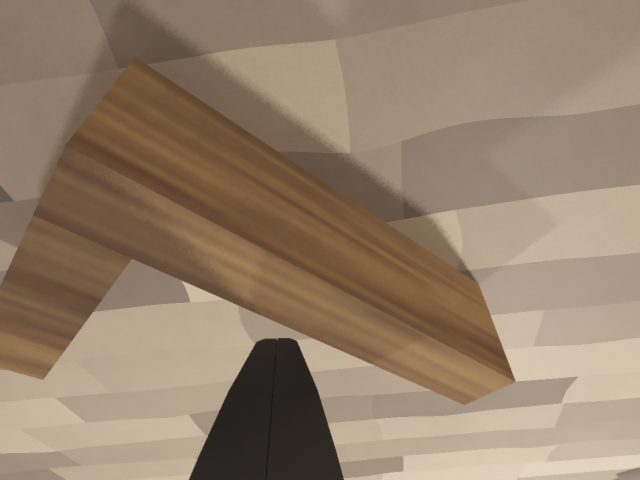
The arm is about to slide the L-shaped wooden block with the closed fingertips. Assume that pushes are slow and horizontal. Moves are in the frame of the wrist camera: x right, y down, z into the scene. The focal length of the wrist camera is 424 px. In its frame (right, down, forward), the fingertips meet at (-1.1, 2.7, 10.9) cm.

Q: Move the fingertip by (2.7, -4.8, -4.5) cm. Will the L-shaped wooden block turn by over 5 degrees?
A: Yes.
